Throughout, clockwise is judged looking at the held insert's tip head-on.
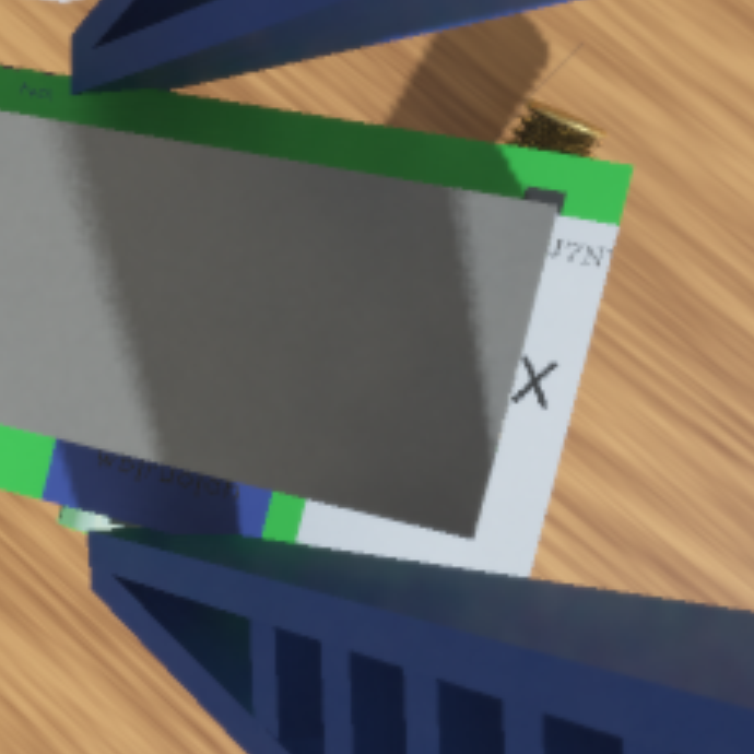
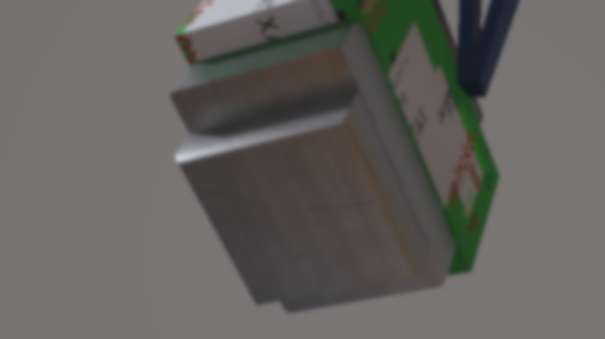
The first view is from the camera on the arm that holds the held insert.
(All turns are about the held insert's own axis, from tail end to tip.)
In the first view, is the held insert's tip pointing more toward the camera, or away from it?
away
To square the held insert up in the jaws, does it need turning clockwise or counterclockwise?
clockwise
